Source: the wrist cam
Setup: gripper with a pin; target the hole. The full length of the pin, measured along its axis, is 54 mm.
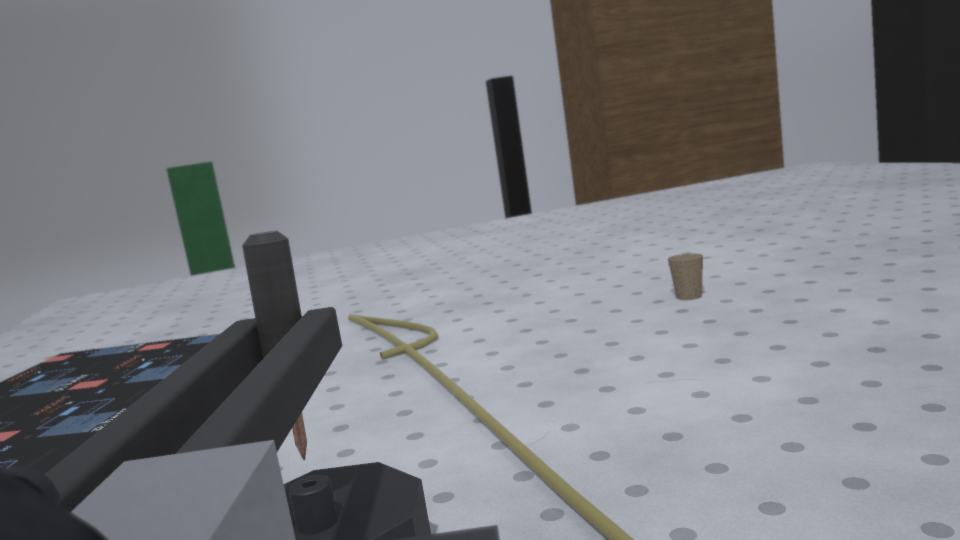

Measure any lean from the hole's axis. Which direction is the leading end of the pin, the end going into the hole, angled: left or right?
left

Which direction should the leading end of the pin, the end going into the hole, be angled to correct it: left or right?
right

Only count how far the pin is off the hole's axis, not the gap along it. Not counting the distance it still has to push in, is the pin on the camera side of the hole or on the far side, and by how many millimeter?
On the far side, 2.5 mm.

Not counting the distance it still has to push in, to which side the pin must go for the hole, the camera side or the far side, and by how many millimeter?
To the camera side, 2.5 mm.

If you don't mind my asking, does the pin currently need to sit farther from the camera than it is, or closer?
closer
